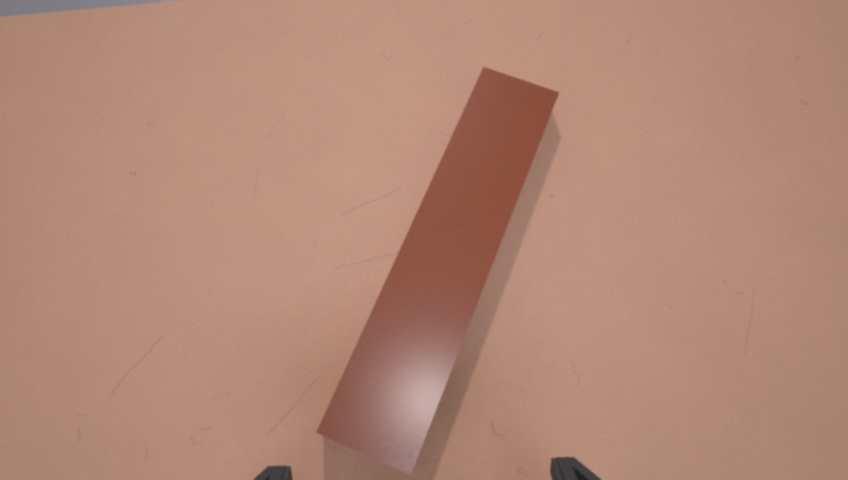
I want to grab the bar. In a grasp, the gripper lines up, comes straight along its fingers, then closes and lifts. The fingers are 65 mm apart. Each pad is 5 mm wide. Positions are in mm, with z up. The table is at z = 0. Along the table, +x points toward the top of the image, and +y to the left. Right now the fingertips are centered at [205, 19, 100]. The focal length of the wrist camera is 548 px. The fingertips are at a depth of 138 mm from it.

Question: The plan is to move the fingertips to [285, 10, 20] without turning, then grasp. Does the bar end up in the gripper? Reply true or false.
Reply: false

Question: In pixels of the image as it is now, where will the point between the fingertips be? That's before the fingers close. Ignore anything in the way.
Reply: [442, 266]
